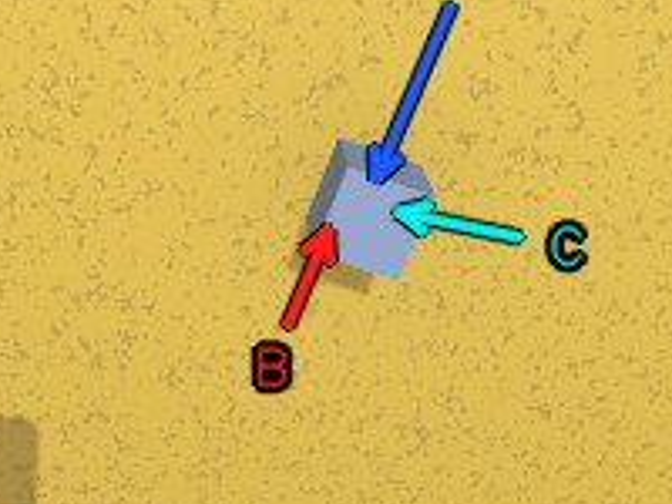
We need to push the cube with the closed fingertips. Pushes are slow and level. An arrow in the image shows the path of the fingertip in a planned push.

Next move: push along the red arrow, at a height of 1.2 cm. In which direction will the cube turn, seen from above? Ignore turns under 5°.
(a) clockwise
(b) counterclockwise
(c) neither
a

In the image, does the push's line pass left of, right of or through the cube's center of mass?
Left of it

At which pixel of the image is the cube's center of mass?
(368, 208)

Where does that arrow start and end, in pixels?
From (288, 325) to (327, 230)
